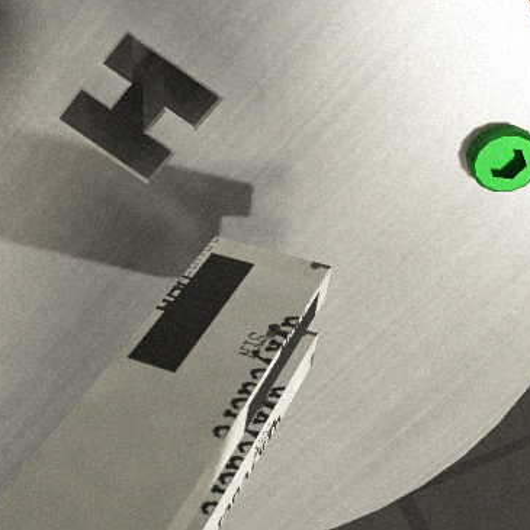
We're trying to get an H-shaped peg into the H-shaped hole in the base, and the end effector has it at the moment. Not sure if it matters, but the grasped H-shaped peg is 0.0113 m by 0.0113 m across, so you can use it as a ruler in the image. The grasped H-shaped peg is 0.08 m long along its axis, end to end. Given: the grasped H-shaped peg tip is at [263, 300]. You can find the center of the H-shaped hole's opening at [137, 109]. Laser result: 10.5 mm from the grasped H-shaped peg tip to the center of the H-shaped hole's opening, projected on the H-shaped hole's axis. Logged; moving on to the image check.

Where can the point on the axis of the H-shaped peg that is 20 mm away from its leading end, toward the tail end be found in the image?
[194, 400]
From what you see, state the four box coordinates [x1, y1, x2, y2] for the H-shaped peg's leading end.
[203, 236, 329, 364]
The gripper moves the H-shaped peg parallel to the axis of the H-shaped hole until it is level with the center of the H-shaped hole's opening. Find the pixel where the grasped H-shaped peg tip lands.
[255, 251]
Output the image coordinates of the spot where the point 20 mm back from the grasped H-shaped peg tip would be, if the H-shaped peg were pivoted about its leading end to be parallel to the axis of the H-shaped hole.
[284, 416]
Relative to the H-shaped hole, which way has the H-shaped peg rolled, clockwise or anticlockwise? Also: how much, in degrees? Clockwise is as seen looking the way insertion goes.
32 deg anticlockwise
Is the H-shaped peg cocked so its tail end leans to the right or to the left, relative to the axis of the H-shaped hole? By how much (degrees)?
21 deg left
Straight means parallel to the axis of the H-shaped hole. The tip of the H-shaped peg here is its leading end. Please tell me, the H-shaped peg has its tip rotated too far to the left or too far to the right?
Too far to the right.
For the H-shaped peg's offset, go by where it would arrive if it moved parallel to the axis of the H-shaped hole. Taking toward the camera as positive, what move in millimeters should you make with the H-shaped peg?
17.7 mm
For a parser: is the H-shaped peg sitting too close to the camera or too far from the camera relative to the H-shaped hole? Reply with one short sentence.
It is too far from the camera.
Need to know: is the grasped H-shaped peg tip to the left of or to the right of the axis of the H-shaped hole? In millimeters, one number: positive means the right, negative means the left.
10.5
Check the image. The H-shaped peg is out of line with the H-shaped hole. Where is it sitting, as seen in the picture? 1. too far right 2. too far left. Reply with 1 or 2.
1
